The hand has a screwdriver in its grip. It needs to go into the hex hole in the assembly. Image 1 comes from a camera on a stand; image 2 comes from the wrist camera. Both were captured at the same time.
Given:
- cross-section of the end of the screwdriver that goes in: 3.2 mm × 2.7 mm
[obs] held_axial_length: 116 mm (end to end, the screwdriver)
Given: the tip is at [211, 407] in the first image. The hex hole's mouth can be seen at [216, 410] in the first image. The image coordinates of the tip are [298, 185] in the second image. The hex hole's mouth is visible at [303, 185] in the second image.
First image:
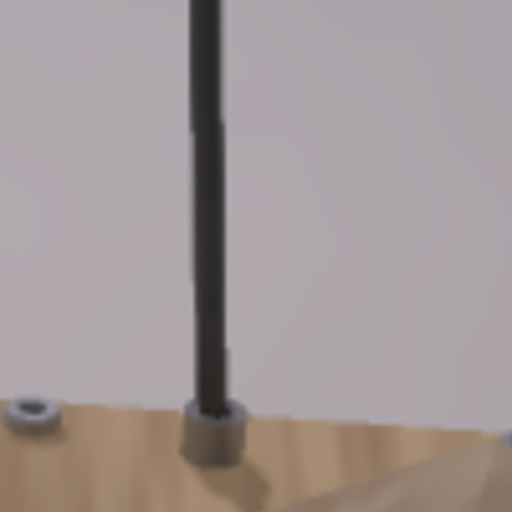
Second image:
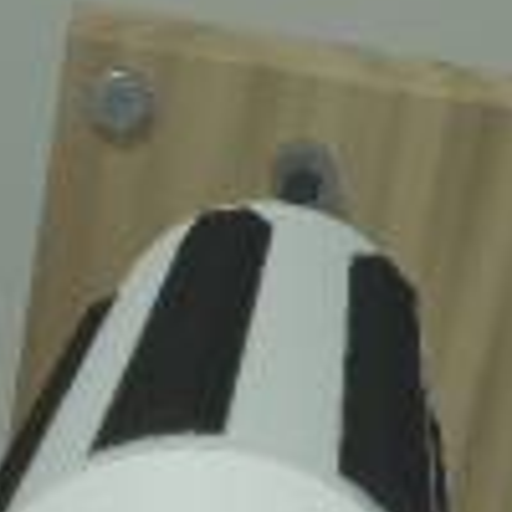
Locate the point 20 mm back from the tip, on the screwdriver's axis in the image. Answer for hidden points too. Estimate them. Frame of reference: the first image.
[208, 211]
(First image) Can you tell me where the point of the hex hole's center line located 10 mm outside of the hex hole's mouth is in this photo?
[225, 317]
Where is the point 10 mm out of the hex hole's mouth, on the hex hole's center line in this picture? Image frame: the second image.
[309, 216]
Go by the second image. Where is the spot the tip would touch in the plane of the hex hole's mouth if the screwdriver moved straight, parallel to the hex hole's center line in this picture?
[298, 184]
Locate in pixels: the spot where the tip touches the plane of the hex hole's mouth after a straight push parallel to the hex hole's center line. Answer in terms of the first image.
[211, 410]
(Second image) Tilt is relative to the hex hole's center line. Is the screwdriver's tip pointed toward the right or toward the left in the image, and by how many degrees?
Toward the right, 4°
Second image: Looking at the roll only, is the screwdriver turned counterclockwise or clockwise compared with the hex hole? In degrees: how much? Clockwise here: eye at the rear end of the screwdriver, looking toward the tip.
Unclear from this view: probably between 12° clockwise and 24° counterclockwise. A closer look or another angle would help.
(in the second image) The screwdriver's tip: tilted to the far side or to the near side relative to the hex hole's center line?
Far side
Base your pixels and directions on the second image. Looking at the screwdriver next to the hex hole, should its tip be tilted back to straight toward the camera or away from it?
Its tip should be tilted back toward the camera.
